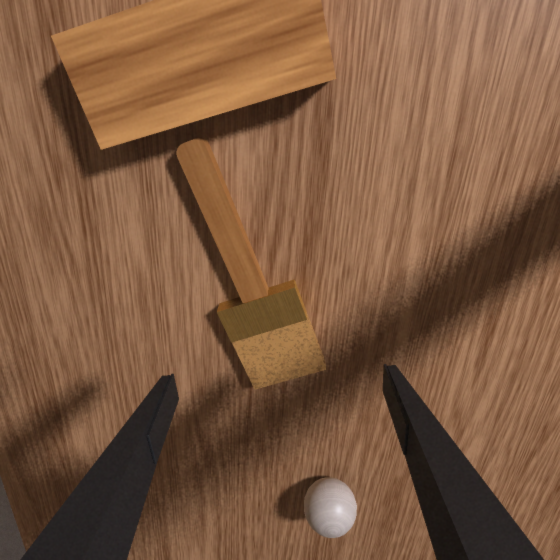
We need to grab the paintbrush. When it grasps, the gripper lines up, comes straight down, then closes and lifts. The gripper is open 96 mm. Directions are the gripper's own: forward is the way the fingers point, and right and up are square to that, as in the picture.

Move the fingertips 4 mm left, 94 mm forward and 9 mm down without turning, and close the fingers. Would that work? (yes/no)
yes
